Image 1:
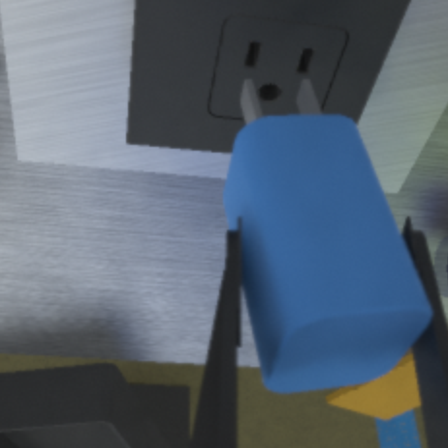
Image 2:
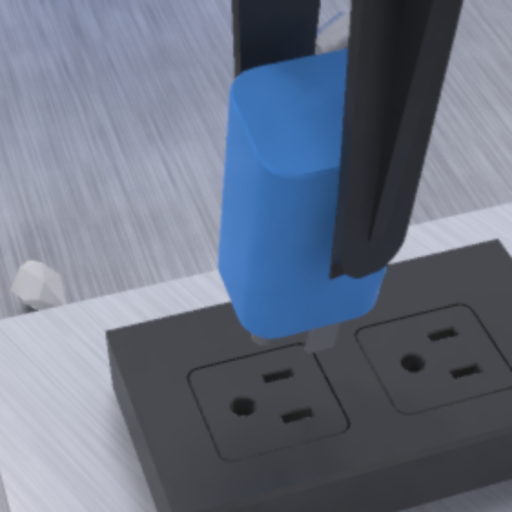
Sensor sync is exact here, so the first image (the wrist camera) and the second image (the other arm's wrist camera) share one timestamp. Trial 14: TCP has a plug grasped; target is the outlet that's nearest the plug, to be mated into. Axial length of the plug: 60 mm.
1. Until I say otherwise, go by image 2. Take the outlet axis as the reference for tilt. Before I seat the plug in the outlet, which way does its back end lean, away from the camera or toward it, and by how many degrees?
Toward the camera, by 8 degrees.

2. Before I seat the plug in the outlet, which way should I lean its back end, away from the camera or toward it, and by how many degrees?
Away from the camera, by 8 degrees.

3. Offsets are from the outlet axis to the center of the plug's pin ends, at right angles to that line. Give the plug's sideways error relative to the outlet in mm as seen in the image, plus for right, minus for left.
+3 mm

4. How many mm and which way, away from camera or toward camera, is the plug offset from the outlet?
5 mm away from the camera.

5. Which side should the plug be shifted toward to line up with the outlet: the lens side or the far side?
the lens side

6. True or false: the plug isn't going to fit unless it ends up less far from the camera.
True

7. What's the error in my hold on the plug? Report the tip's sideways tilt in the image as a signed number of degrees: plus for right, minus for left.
-3°

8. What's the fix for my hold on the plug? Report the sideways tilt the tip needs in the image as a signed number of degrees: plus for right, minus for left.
3°
